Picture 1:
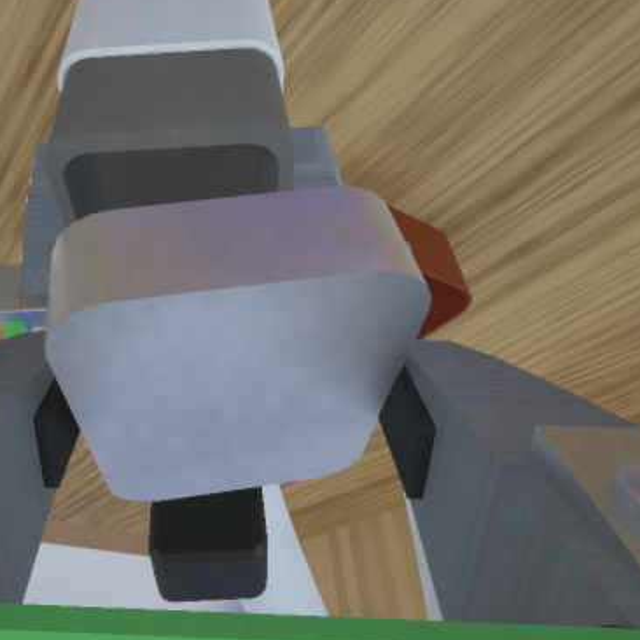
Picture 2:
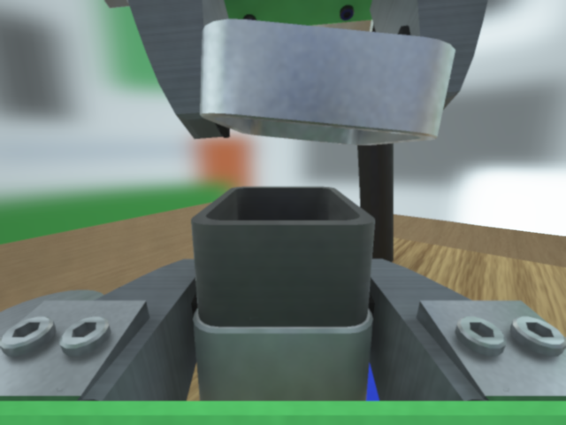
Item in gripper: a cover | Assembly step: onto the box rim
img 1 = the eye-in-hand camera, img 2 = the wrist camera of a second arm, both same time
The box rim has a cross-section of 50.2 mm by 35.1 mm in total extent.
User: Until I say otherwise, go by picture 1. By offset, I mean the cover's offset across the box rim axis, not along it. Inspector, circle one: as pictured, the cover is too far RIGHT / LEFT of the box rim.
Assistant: Right
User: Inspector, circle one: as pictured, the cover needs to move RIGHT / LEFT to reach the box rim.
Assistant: Left
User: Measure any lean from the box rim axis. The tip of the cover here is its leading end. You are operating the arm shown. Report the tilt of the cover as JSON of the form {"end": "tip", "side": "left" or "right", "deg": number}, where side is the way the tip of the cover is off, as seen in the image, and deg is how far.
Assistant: {"end": "tip", "side": "left", "deg": 5.4}
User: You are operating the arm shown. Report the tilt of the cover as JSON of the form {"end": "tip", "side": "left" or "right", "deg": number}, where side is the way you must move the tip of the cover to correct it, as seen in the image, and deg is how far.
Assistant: {"end": "tip", "side": "right", "deg": 5.4}
